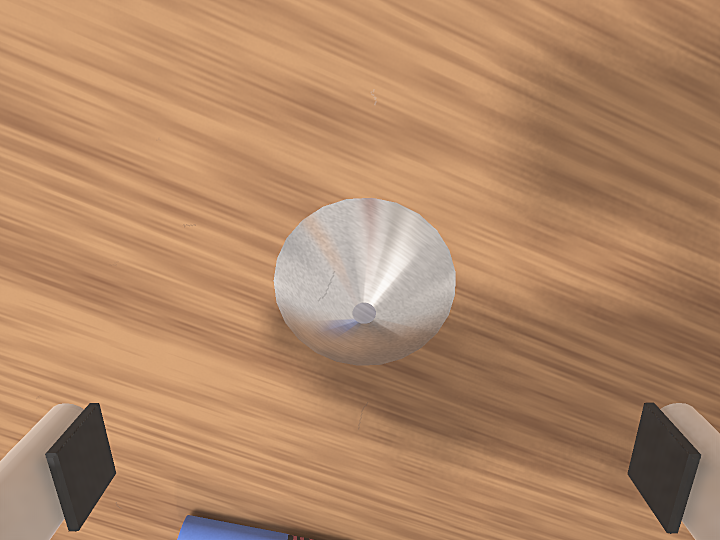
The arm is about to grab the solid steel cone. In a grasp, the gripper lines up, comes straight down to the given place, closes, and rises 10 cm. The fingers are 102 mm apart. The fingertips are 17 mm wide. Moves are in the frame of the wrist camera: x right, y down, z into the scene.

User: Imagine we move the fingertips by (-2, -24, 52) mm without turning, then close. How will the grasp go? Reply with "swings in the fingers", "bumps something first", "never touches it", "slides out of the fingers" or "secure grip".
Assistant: slides out of the fingers
